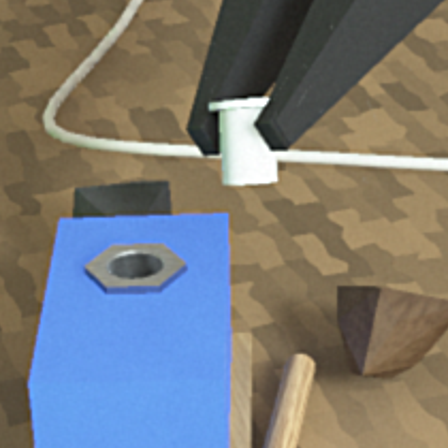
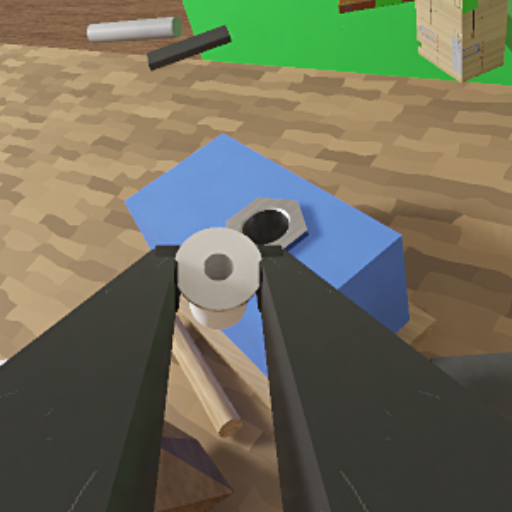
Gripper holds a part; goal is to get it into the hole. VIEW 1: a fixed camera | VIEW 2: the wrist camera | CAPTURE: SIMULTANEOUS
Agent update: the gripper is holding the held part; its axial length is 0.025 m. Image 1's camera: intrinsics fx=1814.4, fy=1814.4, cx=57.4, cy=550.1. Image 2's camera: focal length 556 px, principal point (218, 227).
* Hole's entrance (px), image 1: (135, 264)
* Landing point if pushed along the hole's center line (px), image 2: (231, 328)
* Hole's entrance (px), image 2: (264, 225)
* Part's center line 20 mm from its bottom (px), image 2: (218, 274)
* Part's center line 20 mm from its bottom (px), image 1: (246, 115)
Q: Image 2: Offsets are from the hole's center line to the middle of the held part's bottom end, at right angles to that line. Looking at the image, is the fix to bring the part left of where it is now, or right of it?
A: The fix is to bring it right.
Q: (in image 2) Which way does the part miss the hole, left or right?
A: left
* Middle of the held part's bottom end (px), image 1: (250, 182)
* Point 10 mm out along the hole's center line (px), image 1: (133, 234)
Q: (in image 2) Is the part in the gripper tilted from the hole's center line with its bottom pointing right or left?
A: Left
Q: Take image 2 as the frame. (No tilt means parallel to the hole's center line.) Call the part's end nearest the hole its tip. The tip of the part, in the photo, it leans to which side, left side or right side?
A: left
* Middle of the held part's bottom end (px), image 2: (218, 301)
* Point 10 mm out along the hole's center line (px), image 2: (258, 205)
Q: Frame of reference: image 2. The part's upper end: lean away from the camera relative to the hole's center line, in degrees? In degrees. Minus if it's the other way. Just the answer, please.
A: -21
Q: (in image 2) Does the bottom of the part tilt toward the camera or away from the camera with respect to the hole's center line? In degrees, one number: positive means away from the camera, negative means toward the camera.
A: 21
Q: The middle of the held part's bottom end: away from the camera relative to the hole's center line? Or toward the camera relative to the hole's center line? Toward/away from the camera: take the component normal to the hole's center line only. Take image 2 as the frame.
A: Toward
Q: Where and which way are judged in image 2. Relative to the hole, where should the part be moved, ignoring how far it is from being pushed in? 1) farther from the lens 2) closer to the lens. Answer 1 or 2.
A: 1
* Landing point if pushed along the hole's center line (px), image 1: (250, 222)
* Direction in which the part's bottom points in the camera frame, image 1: [0.08, 0.97, 0.22]
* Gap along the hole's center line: 13.4 mm
